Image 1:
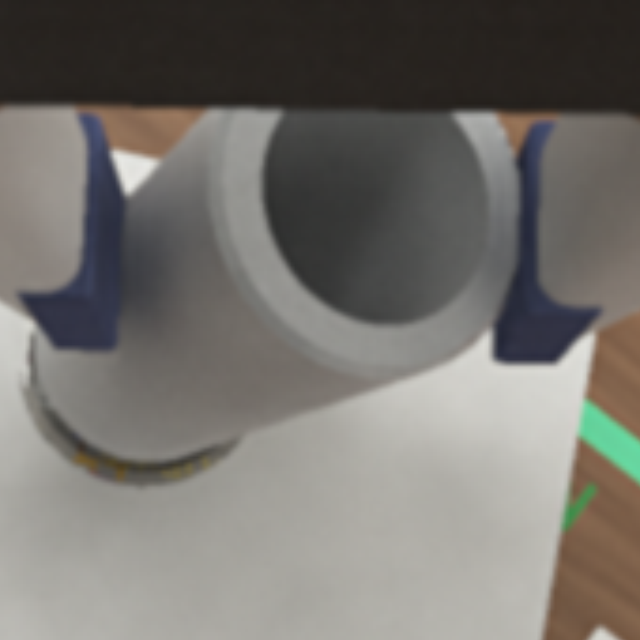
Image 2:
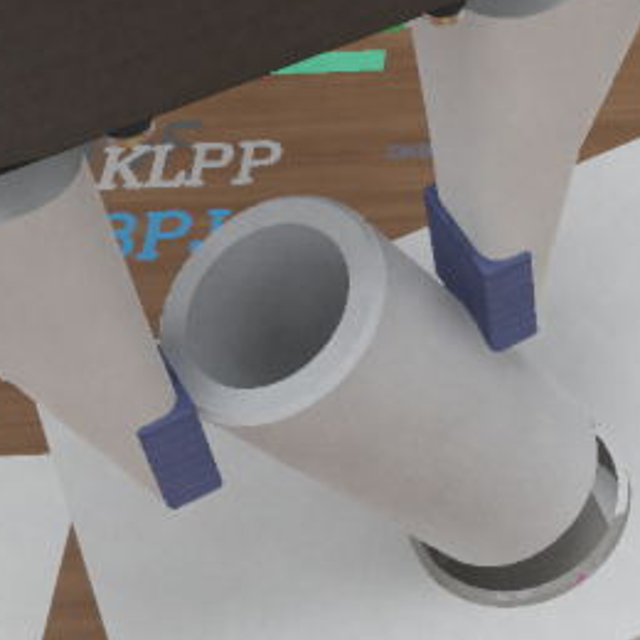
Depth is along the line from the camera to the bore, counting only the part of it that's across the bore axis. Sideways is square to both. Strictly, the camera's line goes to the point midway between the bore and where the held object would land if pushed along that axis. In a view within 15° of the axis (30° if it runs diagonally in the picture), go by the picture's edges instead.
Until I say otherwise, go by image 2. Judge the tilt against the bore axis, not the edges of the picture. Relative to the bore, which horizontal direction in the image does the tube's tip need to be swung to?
Left
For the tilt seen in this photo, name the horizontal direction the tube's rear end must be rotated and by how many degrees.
Right, 16°
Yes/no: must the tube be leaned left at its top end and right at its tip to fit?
no
